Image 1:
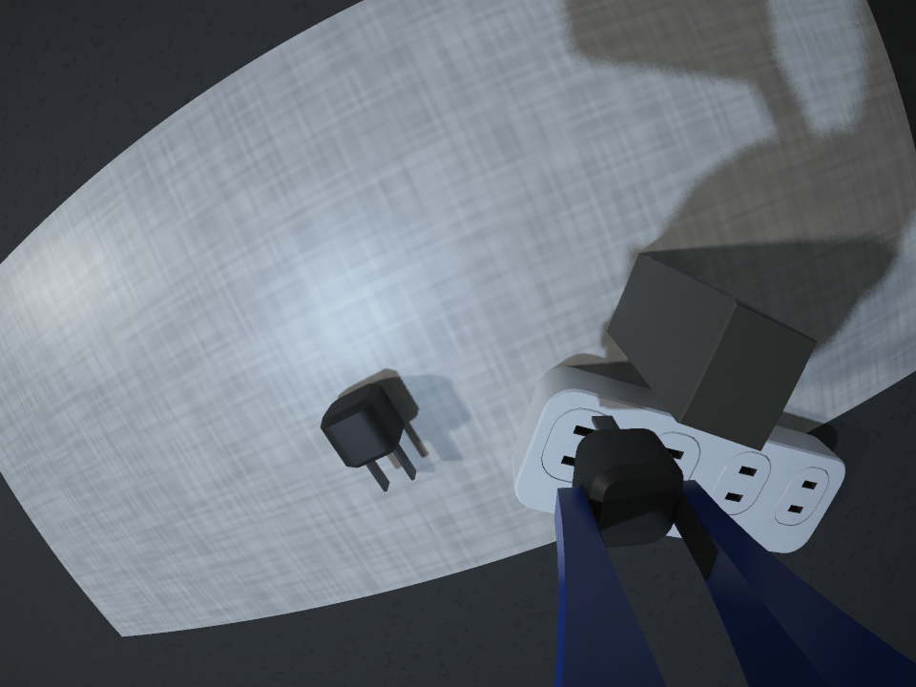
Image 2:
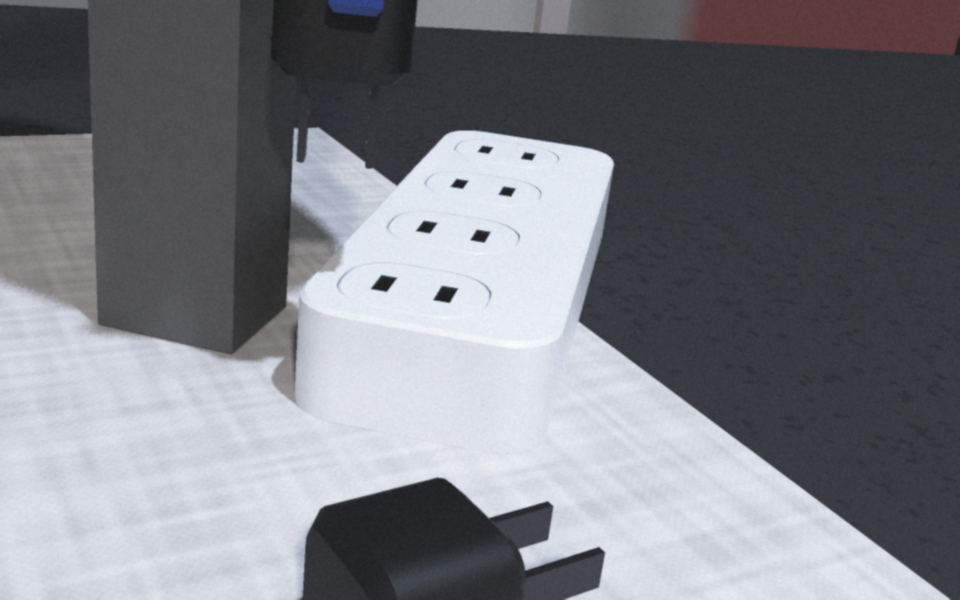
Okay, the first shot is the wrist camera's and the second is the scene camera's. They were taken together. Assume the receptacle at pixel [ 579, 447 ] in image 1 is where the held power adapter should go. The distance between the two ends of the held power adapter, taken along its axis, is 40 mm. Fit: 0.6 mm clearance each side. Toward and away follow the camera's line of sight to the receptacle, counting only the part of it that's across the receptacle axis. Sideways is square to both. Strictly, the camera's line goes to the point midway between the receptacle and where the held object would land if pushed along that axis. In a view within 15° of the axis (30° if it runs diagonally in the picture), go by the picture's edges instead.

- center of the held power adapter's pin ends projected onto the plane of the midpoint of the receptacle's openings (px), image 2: x=328, y=281
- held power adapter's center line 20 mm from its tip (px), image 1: x=616, y=470
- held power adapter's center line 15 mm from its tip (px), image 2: x=340, y=83

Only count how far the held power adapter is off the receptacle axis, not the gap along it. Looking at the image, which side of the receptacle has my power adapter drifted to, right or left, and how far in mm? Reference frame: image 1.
Right, 7.5 mm

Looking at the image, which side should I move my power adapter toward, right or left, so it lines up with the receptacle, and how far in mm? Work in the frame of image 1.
Left, 7.5 mm
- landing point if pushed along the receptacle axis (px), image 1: x=584, y=403

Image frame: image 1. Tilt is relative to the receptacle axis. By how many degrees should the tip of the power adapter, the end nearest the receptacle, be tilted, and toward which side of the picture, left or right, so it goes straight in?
2° to the right

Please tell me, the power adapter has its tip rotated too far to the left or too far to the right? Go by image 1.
Too far to the left.

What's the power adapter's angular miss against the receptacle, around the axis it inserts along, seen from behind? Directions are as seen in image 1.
15 degrees counterclockwise

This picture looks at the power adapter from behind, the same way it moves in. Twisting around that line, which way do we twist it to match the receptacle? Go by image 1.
Clockwise.
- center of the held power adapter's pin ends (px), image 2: x=335, y=162

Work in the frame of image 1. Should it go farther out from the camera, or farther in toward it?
Farther out from the camera, 15.5 mm.

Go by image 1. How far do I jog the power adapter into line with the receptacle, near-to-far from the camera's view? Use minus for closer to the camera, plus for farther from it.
+15.5 mm

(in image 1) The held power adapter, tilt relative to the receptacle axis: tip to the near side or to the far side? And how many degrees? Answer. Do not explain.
near side, 2°

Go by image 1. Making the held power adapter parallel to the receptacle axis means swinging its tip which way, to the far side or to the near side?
far side
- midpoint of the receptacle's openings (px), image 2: x=414, y=288
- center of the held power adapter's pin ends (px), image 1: x=599, y=436
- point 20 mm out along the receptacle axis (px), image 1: x=588, y=476
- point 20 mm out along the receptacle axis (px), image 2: x=423, y=193

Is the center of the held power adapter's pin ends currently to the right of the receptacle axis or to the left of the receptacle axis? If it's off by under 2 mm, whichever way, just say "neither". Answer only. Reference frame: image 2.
left

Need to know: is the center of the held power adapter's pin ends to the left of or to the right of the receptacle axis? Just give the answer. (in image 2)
left
